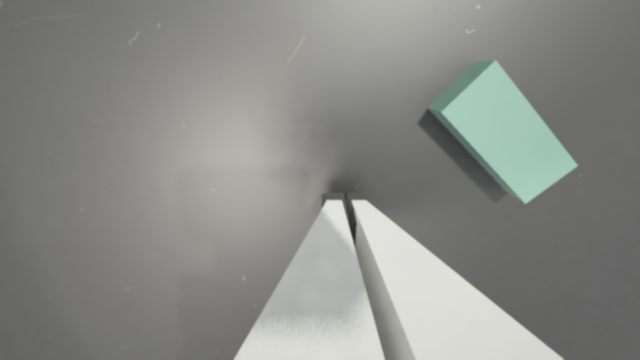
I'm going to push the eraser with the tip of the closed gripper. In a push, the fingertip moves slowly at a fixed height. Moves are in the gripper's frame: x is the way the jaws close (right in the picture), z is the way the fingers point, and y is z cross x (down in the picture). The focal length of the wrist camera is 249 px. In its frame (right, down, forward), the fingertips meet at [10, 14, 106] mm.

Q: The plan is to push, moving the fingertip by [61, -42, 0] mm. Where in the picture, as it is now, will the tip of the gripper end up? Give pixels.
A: [521, 113]

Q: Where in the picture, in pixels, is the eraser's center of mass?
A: [501, 136]

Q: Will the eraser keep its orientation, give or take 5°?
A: No
